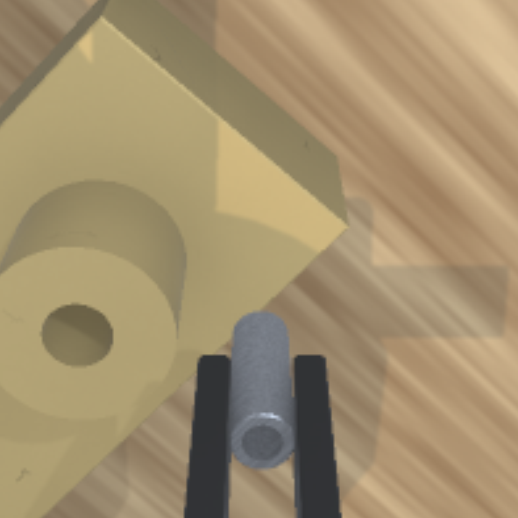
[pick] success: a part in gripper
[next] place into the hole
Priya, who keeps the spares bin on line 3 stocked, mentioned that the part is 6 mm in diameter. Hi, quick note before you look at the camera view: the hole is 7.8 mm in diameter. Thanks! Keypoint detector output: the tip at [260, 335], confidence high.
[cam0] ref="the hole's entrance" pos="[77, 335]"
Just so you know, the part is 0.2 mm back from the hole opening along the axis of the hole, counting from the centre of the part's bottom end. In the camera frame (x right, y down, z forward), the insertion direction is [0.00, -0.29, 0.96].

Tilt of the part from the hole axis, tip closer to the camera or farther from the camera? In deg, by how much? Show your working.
If it were straight, the part would be seen about 34° from end-on
It's seen about 32° from end-on
Its tail end leans 34 - 32 = 2° closer to the camera, so its tip points farther from the camera
Answer: farther, 2°

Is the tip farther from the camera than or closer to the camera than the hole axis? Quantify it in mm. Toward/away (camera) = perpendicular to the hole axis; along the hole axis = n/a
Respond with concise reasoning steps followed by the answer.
Tip at [260, 335], hole at [77, 335]
Gap along the axis ≈ 0.2 mm
Pushed straight in, it lands at [260, 334]
Its miss has a component of 24.6 px closer to the camera
Scale that way ≈ 8.08 px/mm
Offset = 24.6 / 8.08 = 3.0 mm
Answer: closer, 3.0 mm

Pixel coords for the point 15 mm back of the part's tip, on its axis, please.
[262, 425]

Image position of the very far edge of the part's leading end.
[256, 360]

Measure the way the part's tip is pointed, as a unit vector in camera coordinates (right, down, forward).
[-0.01, -0.27, 0.96]

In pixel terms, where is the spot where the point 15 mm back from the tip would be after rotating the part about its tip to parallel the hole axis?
[260, 428]

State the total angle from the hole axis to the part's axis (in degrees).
1°
